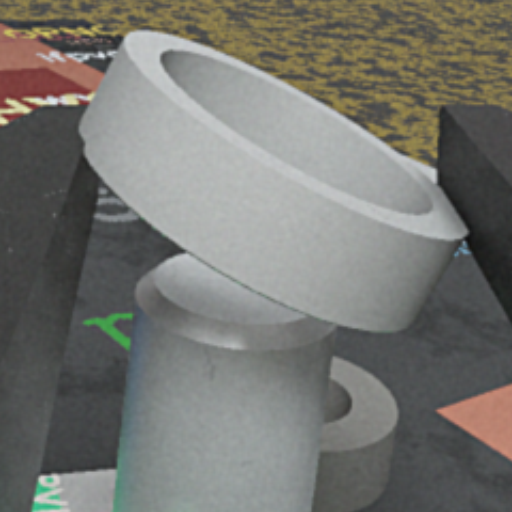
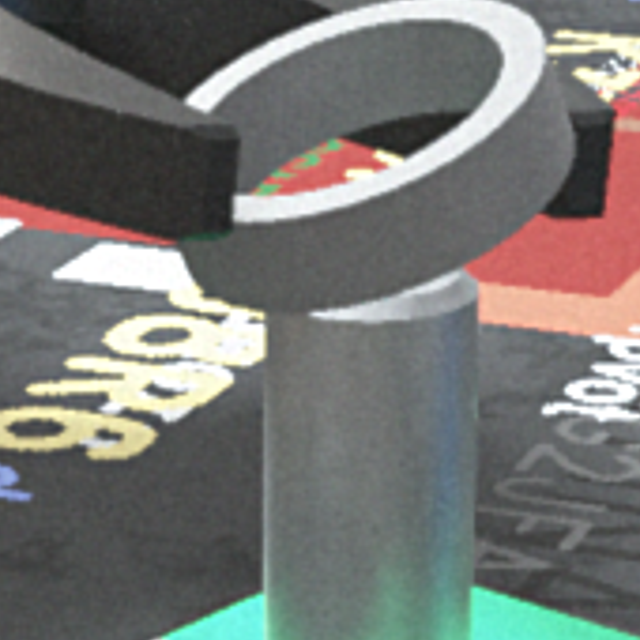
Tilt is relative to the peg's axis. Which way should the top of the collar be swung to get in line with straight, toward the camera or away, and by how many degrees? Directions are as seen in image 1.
Toward the camera, 2°
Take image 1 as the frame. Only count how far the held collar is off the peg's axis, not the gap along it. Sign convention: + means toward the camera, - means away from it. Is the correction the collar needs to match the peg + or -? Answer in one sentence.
The correction is +.
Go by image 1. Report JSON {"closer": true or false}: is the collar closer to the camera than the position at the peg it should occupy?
{"closer": false}
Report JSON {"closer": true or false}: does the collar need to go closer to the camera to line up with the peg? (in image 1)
{"closer": true}
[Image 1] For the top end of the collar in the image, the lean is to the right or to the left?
right
